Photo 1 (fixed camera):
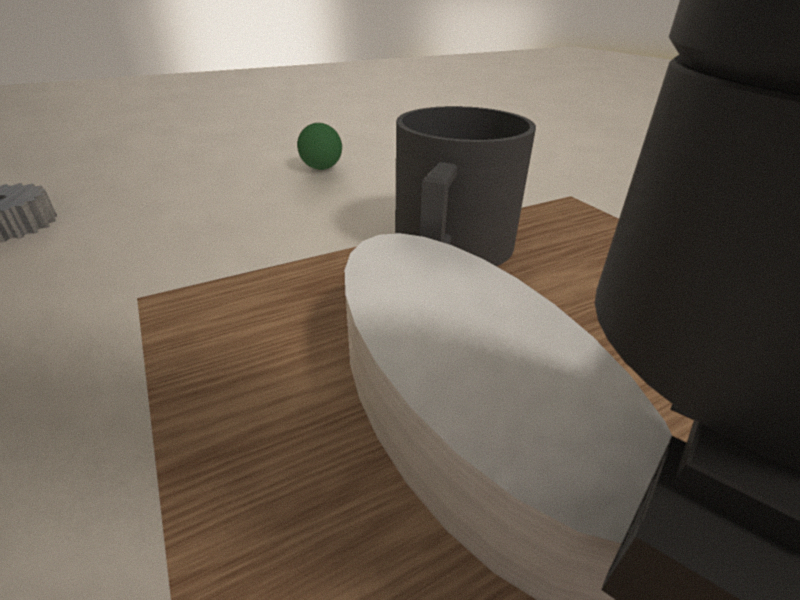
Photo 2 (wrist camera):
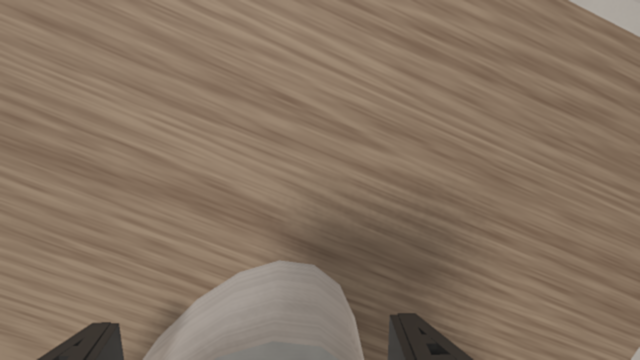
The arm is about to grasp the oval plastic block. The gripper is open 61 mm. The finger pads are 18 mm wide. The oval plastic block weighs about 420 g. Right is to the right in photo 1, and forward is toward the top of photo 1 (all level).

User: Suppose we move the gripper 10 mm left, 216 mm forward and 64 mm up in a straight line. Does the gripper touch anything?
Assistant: No.
